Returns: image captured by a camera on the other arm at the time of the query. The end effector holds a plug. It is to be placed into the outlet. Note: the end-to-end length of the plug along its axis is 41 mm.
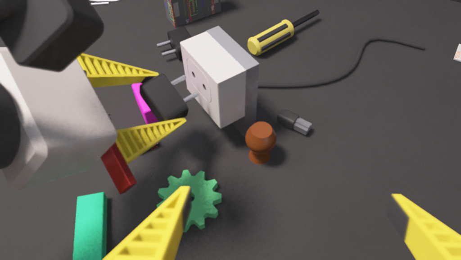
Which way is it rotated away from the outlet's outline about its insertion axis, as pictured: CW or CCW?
CW
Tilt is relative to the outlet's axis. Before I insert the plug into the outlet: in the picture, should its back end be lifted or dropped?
Lifted
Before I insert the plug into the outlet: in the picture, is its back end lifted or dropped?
Dropped
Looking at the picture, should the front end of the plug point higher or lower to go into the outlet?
lower
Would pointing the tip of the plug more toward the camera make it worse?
No
